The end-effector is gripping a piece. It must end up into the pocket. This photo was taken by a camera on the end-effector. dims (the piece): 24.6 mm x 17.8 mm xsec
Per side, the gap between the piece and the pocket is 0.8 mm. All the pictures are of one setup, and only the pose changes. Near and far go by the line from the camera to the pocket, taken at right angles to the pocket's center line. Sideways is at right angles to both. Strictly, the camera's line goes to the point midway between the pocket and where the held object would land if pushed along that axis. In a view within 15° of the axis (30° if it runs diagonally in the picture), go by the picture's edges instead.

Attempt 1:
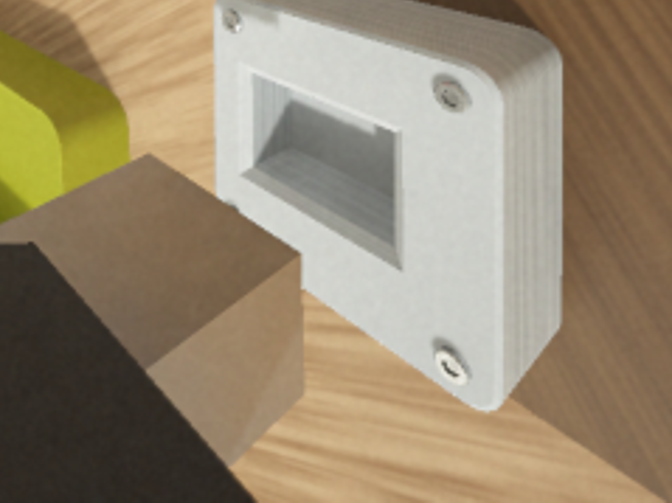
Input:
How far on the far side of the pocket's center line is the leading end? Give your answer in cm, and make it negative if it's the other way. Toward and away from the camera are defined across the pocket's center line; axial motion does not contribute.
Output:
-0.55
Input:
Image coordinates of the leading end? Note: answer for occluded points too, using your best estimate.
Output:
[221, 255]
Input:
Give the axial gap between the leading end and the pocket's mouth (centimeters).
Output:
3.43

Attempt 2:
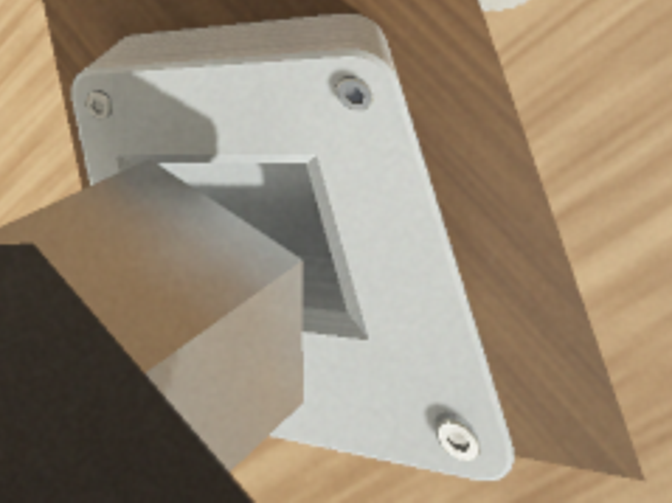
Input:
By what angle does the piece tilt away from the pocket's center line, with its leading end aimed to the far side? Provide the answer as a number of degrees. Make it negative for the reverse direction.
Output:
-13
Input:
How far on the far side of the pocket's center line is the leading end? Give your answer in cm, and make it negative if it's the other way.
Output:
0.01
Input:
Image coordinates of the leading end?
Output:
[220, 262]
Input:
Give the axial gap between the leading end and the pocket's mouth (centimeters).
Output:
0.64

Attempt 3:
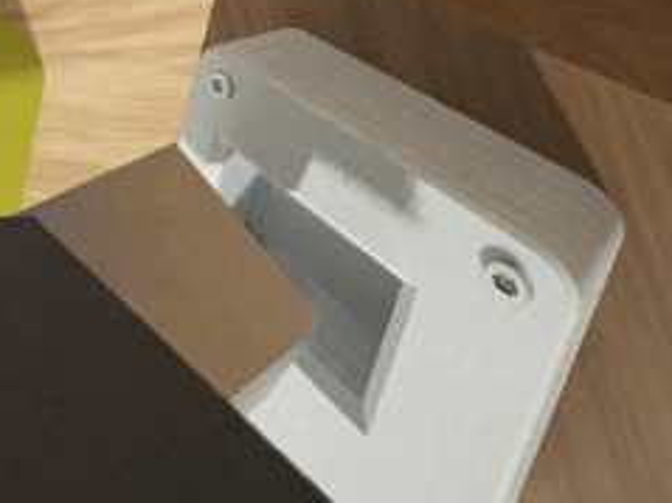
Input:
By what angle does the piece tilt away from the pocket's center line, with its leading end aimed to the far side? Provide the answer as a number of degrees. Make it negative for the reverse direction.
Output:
-6
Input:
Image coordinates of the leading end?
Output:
[220, 258]
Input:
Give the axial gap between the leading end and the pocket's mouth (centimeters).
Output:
1.22

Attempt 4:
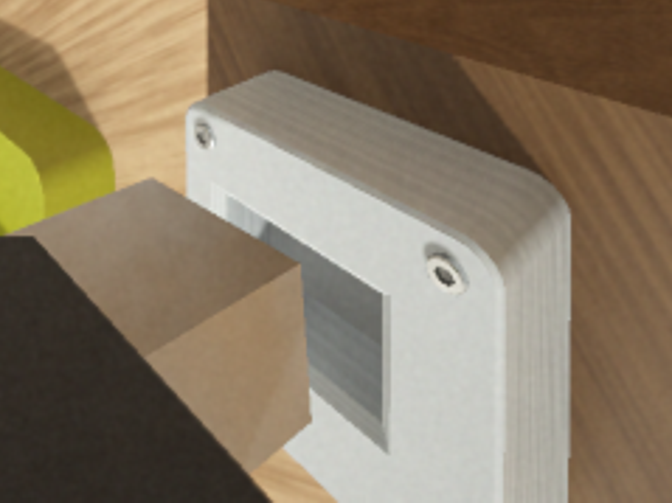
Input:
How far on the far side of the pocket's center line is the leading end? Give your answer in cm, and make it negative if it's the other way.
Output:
-1.38
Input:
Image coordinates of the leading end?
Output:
[224, 280]
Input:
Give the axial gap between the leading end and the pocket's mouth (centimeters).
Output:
2.01

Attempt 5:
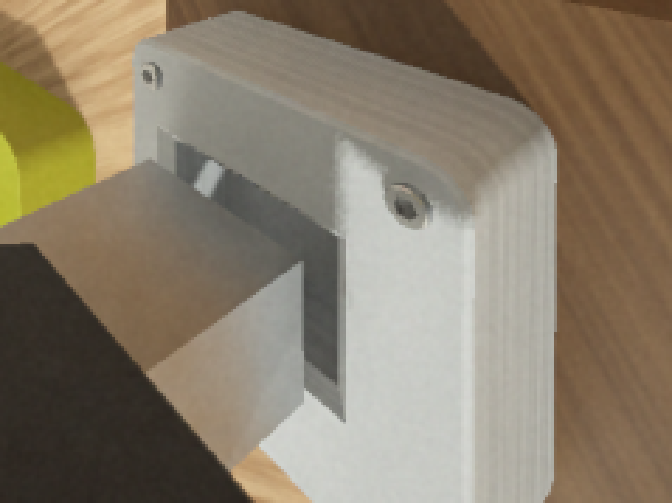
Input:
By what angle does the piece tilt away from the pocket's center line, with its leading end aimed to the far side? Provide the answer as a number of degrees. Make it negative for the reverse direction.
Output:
0
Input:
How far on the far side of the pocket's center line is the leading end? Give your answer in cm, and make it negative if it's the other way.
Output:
0.00
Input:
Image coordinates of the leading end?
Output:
[220, 262]
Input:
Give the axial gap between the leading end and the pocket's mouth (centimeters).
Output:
0.36

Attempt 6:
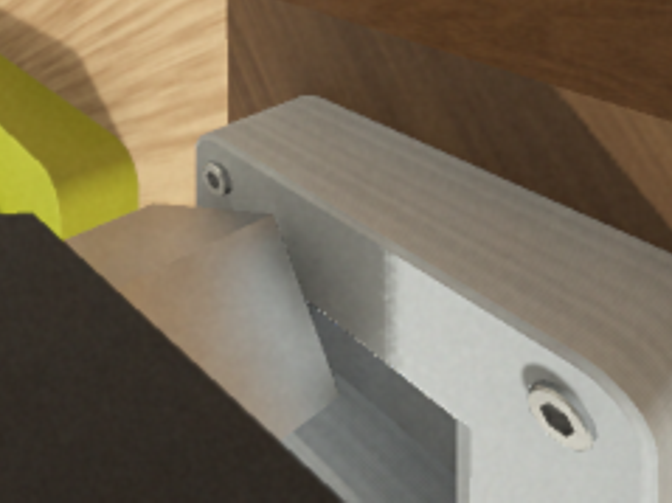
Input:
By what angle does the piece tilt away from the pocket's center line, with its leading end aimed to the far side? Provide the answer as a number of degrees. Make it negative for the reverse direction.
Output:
-1
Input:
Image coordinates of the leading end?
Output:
[235, 280]
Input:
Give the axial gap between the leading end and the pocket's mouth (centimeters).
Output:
0.31

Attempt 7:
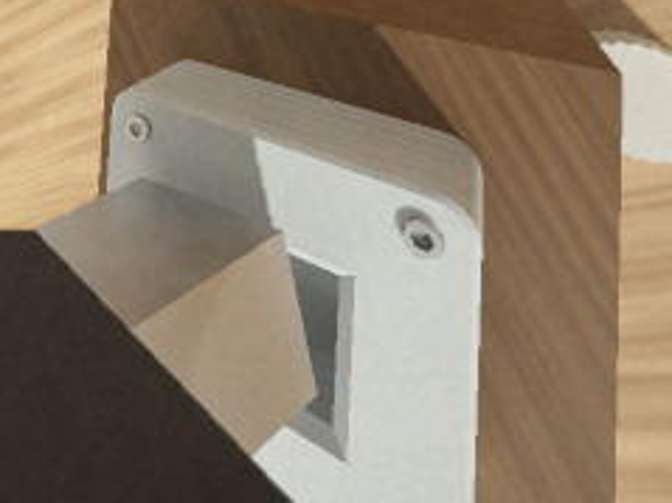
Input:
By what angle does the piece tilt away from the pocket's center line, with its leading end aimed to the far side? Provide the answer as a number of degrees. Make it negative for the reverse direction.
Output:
-15
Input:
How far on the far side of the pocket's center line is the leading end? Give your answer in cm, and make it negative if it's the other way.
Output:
-0.65
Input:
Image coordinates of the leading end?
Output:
[220, 267]
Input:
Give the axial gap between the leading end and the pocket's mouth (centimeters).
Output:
0.46

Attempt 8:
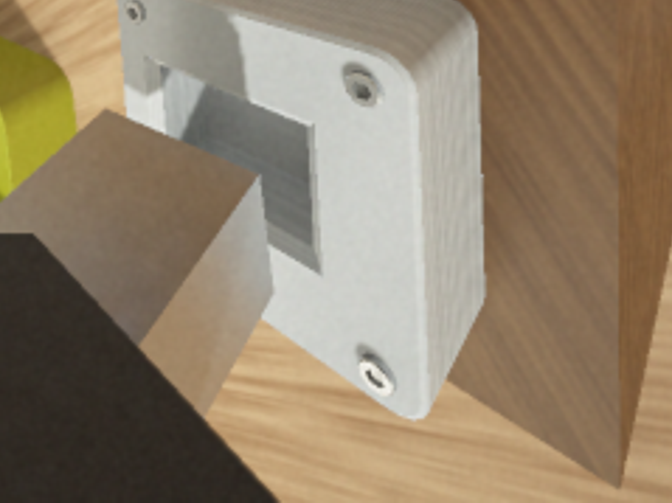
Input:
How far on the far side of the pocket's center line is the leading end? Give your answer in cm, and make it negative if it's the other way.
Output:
-0.23
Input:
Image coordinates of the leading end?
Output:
[184, 188]
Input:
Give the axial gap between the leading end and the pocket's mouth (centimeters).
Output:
1.26
